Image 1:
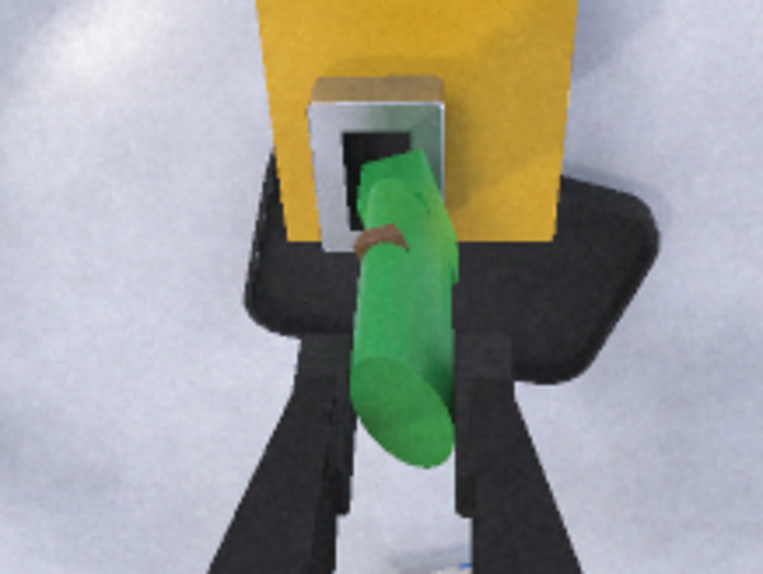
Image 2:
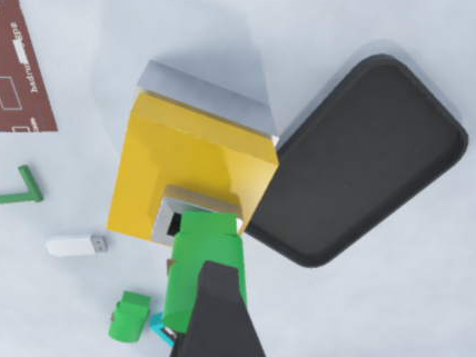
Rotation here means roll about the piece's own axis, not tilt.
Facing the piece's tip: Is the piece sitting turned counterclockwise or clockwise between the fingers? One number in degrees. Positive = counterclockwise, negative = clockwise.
-17

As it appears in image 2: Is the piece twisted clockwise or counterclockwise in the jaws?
Counterclockwise

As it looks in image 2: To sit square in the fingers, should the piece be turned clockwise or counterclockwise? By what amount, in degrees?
17° clockwise
